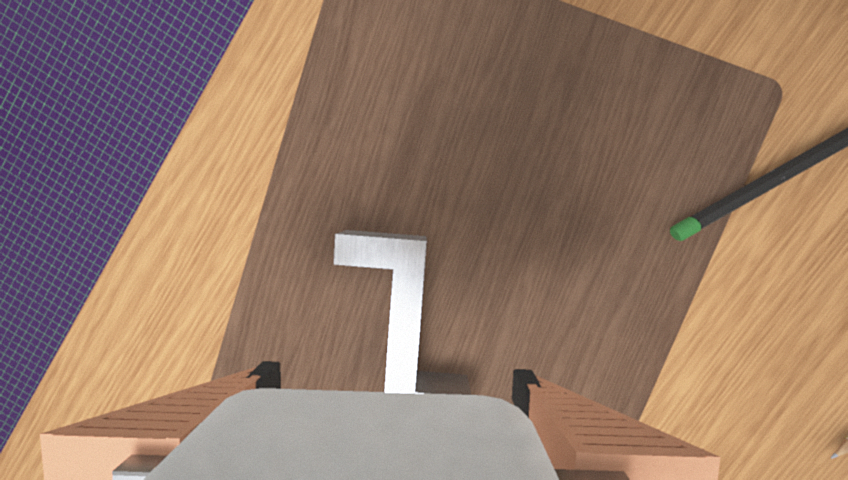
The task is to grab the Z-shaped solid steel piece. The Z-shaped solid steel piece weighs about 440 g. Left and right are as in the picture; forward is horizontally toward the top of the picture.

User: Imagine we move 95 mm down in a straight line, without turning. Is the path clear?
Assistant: No.
